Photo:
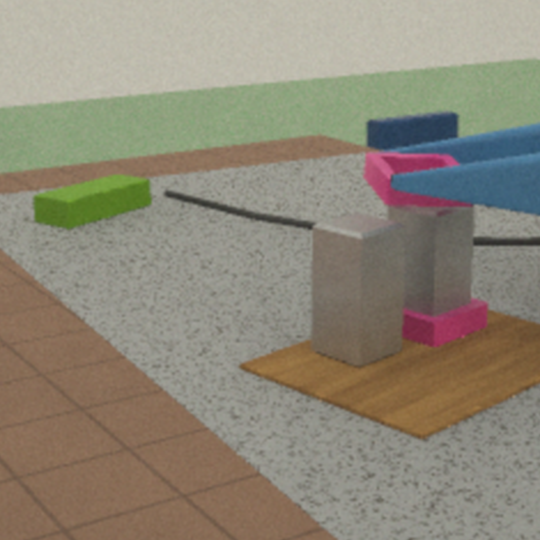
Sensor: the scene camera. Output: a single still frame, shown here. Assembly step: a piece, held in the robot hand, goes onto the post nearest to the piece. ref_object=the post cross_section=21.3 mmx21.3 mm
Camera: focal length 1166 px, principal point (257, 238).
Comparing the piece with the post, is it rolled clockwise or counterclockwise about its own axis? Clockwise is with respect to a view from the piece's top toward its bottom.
Clockwise

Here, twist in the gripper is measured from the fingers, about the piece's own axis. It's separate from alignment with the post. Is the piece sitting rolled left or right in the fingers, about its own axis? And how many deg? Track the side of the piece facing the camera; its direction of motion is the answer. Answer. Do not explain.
Right, 7°

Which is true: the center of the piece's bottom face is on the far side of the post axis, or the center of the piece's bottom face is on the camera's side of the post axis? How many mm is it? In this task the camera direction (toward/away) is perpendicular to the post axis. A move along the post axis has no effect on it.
Hard to tell from this view: somewhere between 7.0 mm to the camera's side and 8.0 mm to the far side. I'd look again from closer, or from another side.

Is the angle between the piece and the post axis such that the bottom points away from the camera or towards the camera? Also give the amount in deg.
Away, 4°
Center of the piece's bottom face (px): (416, 191)
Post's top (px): (431, 203)
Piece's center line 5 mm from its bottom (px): (418, 177)
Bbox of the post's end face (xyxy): [392, 194, 469, 212]
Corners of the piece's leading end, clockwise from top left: (362, 176), (445, 178), (474, 207), (385, 205)
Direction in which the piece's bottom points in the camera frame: [-0.08, 0.93, 0.35]
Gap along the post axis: 4.5 mm
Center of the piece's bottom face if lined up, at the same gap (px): (431, 190)
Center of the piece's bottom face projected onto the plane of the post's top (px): (416, 204)
